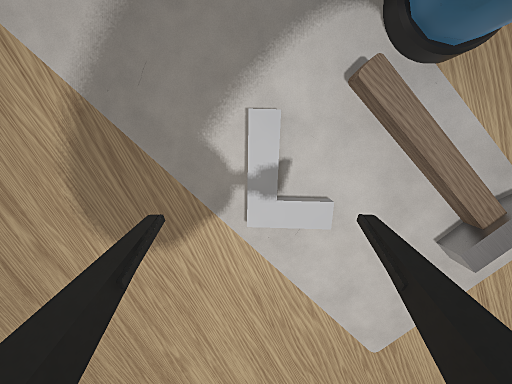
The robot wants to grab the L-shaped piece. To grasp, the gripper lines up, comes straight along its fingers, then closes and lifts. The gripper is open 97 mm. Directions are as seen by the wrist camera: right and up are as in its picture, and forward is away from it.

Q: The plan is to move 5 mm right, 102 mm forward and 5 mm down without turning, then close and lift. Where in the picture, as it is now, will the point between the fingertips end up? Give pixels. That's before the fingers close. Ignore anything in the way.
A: (262, 209)

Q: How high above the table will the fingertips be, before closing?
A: 0 mm

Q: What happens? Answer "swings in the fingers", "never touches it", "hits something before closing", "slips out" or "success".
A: hits something before closing
